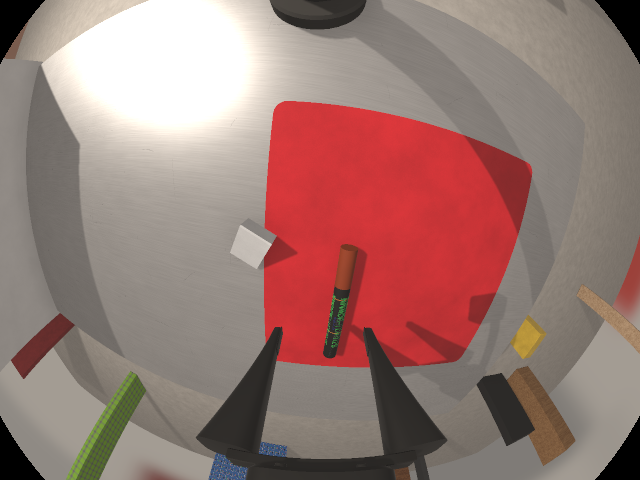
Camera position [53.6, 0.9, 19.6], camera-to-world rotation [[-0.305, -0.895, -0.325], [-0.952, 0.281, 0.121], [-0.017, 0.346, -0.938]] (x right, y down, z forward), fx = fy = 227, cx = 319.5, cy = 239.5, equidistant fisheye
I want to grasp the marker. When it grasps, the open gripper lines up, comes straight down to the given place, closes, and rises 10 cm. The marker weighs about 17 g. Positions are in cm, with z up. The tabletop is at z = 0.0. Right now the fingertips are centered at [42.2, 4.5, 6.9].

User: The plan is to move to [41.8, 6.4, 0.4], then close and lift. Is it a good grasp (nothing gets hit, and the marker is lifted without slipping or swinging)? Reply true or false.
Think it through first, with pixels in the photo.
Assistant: Open fingertips: [277, 293] and [337, 294]
Their height above the table: 0.4 cm
Way in: a finger hits the marker at [340, 302].
Answer: false
